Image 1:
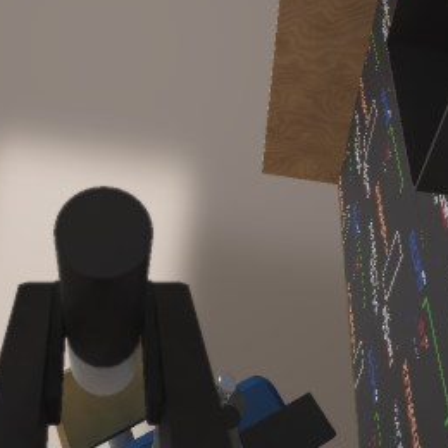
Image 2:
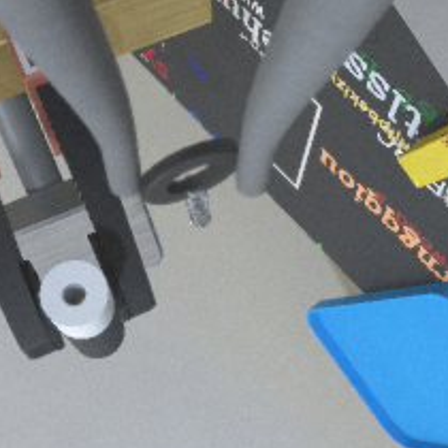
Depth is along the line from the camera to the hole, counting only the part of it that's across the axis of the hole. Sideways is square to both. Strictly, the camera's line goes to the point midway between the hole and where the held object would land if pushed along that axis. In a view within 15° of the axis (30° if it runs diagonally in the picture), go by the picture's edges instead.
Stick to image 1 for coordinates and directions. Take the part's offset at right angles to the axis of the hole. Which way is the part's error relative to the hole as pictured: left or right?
Right
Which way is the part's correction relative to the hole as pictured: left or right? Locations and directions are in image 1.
Left
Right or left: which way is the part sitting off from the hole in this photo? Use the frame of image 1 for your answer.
right
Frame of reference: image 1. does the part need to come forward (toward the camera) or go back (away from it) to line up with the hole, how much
forward, 9.8 mm
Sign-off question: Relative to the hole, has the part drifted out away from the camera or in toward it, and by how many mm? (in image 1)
Out away from the camera, 9.8 mm
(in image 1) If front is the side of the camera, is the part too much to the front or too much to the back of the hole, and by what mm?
Too much to the back, 9.8 mm.
